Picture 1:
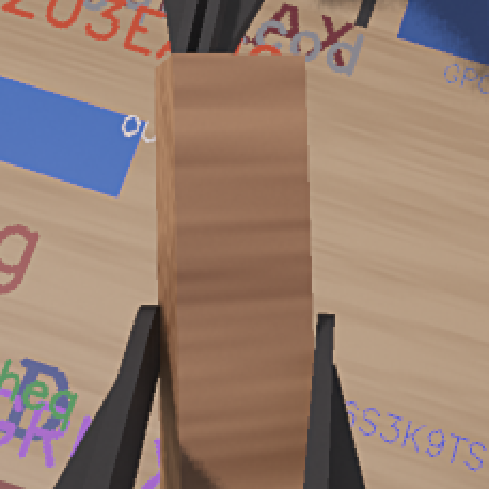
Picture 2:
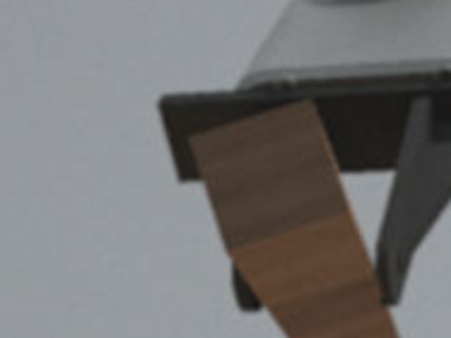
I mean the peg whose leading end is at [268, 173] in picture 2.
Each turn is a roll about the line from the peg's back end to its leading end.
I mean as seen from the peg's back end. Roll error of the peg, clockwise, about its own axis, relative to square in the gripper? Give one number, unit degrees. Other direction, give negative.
18.6
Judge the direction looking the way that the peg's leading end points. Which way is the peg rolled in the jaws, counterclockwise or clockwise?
Clockwise
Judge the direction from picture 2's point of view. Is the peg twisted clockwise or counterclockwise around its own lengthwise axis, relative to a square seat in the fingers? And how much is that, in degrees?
Counterclockwise, 18.6°
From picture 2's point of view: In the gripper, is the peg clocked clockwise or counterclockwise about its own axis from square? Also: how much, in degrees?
Counterclockwise, 18.6°
